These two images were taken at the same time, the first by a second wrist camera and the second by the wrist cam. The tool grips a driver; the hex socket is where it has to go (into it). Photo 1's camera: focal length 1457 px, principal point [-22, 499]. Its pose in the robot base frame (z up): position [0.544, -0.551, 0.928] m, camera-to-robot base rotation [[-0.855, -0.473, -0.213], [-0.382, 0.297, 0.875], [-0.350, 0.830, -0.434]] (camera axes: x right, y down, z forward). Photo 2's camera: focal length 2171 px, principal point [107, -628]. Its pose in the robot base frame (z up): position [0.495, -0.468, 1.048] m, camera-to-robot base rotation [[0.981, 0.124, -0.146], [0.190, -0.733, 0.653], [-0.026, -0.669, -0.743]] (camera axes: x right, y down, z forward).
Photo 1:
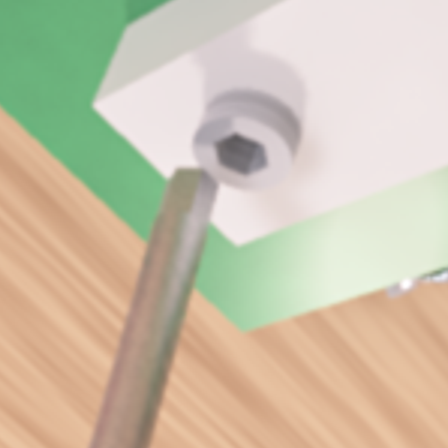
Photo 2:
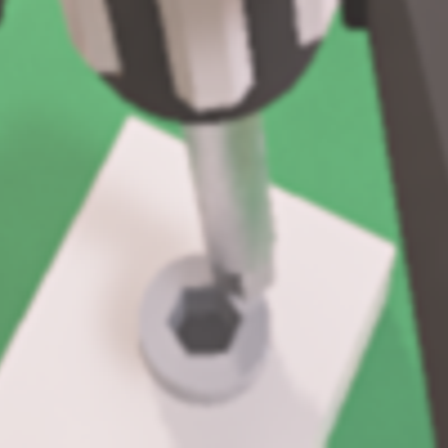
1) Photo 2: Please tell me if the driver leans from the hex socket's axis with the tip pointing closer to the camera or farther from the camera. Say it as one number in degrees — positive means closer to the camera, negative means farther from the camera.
+1
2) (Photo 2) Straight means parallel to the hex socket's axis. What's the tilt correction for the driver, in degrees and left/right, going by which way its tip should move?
5° left
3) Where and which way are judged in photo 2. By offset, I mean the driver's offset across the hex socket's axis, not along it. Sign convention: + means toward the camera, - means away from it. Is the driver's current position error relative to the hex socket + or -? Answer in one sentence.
The error is -.
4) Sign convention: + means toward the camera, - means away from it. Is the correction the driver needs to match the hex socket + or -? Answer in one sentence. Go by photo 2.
The correction is +.
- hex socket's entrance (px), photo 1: [241, 154]
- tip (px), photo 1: [193, 180]
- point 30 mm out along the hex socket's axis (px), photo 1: [188, 294]
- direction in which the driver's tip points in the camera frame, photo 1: [0.28, -0.87, 0.41]
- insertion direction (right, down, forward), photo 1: [0.35, -0.83, 0.43]
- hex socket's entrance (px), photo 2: [204, 320]
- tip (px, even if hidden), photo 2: [245, 267]
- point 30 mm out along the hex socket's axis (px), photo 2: [206, 232]
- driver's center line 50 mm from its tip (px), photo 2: [216, 94]
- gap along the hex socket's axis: 5 mm
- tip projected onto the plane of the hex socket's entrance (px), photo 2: [244, 282]
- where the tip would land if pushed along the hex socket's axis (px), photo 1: [202, 158]
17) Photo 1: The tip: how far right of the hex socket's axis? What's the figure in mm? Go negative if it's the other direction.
-6
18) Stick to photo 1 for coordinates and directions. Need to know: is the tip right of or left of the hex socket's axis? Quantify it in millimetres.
left, 6 mm
